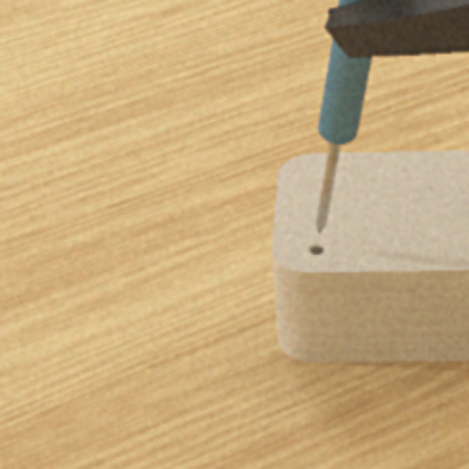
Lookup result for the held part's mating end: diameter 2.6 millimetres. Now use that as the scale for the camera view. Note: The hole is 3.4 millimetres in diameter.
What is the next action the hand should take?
Tilt the held part's tail end 7.5° left and 17.6° away from the camera, pivoting on its tip. Shift the held part 0.7 mm left. Then push it straight in.
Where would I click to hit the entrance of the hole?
x=317, y=249
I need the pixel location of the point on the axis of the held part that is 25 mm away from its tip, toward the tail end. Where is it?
x=331, y=167
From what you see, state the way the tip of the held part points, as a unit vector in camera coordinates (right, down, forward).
[-0.11, 0.66, 0.74]
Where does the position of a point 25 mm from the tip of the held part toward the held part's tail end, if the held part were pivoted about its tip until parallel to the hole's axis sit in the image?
x=314, y=143
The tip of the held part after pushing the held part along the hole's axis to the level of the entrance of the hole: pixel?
x=320, y=249
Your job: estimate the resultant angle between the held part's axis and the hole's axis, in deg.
19.1
